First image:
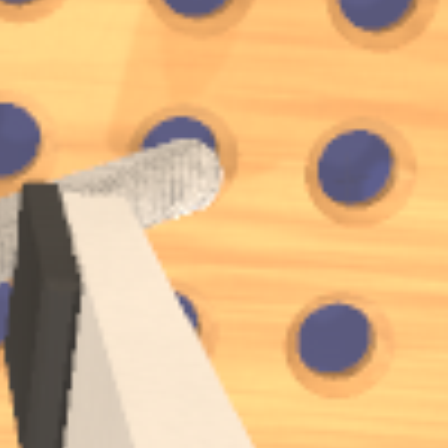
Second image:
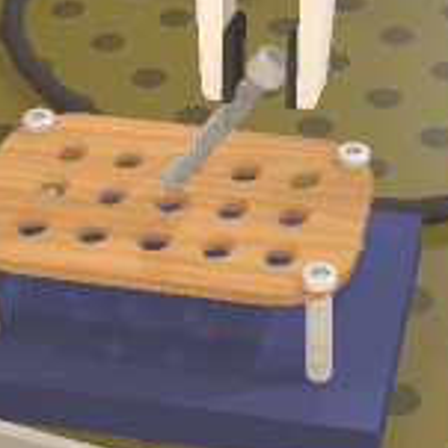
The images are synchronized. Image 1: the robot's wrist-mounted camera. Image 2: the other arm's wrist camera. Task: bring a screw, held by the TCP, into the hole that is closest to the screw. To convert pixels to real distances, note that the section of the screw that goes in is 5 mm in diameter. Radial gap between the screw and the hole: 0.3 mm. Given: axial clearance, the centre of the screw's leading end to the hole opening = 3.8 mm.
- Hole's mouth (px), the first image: (182, 158)
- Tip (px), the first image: (191, 172)
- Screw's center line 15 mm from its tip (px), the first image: (87, 209)
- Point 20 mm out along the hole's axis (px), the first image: (233, 219)
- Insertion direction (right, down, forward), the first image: [0.01, -0.18, 0.98]
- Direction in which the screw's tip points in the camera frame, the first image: [0.58, -0.15, 0.80]
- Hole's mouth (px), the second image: (169, 199)
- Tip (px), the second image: (169, 183)
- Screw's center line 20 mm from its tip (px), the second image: (223, 120)
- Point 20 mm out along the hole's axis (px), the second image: (165, 118)
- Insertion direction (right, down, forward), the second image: [0.00, 0.86, 0.52]
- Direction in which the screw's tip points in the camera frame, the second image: [-0.57, 0.67, 0.48]
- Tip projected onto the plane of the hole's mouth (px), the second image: (170, 199)
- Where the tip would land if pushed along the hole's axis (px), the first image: (182, 162)
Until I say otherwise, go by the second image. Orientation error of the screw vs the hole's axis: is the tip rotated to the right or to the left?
Left
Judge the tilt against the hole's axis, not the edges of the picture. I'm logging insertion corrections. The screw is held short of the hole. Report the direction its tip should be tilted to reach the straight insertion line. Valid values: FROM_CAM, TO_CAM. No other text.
TO_CAM
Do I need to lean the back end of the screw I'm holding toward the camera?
No.
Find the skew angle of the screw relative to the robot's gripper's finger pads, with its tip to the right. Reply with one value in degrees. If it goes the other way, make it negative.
-35
